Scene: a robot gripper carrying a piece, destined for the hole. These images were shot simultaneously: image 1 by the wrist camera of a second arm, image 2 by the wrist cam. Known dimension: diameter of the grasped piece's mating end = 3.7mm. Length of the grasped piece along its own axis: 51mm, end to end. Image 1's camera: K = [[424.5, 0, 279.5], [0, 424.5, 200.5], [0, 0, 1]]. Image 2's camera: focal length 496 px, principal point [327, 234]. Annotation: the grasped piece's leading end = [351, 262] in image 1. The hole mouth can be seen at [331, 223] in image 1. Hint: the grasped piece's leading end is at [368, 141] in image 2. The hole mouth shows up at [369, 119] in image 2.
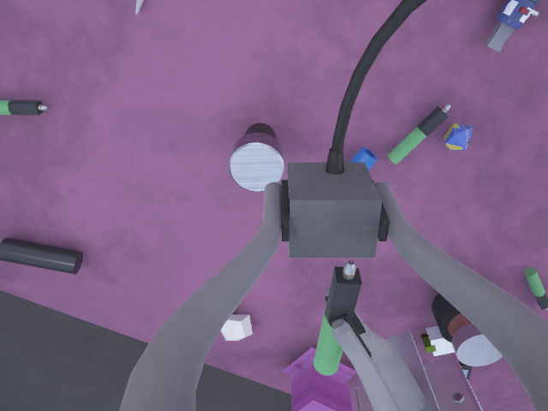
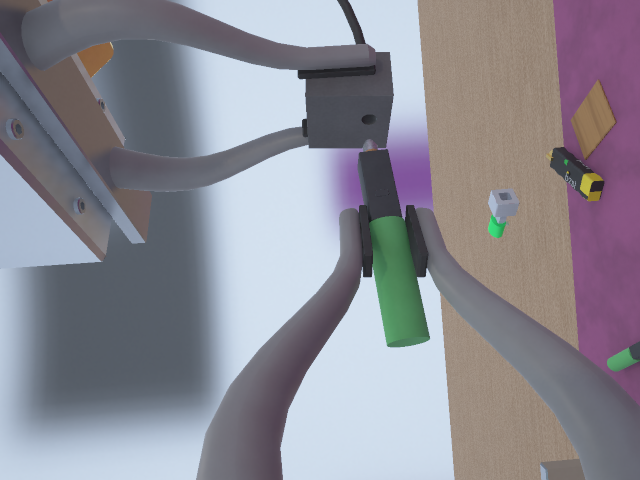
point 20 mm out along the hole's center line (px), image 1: [327, 278]
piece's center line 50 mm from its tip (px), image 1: [326, 362]
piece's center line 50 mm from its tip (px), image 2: [407, 337]
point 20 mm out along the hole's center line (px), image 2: [372, 178]
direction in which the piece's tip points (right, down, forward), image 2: [-0.13, -0.91, 0.40]
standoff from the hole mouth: 13.2 mm
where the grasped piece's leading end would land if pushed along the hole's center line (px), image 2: [366, 102]
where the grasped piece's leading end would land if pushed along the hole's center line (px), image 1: [354, 224]
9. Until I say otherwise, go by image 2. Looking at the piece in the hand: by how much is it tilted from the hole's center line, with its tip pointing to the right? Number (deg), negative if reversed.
-6.8
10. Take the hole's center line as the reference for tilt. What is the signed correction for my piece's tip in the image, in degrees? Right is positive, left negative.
6.8°
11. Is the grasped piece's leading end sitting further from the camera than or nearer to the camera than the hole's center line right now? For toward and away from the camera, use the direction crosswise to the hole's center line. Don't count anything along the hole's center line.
nearer
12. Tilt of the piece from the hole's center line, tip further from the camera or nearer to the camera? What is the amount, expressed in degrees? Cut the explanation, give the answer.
nearer, 5.7 degrees
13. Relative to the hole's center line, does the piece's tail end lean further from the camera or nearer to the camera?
further
